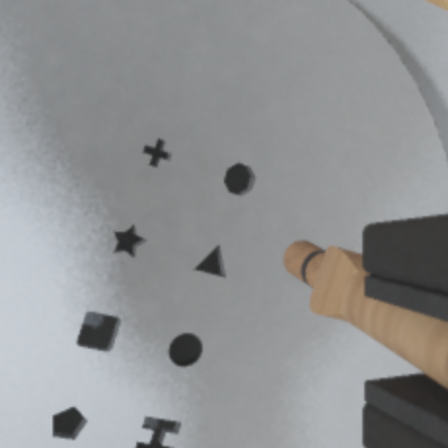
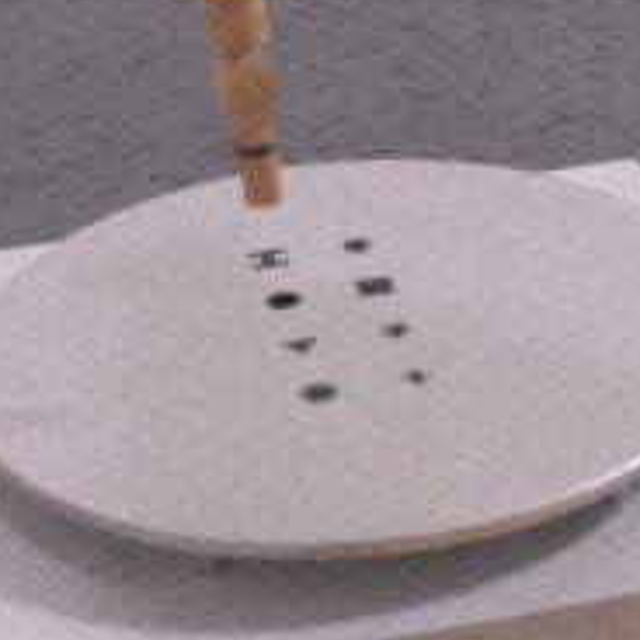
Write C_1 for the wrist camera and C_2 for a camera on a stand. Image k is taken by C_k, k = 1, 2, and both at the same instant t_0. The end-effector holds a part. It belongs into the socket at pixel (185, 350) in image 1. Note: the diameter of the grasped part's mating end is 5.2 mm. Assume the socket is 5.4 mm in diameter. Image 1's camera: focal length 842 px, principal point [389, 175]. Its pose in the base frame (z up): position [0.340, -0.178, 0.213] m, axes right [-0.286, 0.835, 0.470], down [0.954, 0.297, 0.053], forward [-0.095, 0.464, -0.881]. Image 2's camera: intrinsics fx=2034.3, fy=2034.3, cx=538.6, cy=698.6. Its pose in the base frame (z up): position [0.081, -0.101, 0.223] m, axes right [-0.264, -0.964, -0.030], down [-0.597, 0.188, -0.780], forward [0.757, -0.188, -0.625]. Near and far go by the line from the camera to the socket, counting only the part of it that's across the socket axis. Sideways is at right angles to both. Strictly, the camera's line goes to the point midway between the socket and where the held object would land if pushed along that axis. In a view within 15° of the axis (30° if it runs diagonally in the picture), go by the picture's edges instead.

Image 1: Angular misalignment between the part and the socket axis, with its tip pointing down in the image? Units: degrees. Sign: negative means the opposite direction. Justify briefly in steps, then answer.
Tip at [299, 257]
30 mm back along its center line: [400, 315]
If it were straight, that would be at [402, 295]
The difference has a component of 17.6 px down in the image
At about 9.08 px/mm, that's 17.6 / 9.08 = 1.9 mm
Its tail end leans asin(1.9 / 30) = 4° that way, so its tip points up in the image
So: -4
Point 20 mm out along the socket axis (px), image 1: [221, 382]
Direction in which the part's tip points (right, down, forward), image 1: [-0.46, -0.13, 0.88]
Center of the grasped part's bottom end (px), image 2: [263, 201]
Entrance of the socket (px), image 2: [283, 300]
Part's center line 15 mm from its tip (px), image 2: [247, 93]
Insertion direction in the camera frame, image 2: [0.03, 0.78, 0.63]
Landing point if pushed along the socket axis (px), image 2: [284, 366]
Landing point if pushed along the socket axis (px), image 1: [242, 236]
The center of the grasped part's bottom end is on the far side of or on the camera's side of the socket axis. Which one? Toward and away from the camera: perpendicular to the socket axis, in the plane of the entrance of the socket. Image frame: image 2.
Camera's side
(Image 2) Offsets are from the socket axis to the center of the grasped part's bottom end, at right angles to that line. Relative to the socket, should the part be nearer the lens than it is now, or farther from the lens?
Farther
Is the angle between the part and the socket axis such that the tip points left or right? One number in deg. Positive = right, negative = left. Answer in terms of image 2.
2
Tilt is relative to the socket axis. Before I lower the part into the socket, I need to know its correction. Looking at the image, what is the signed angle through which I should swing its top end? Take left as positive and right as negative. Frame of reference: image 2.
-2°
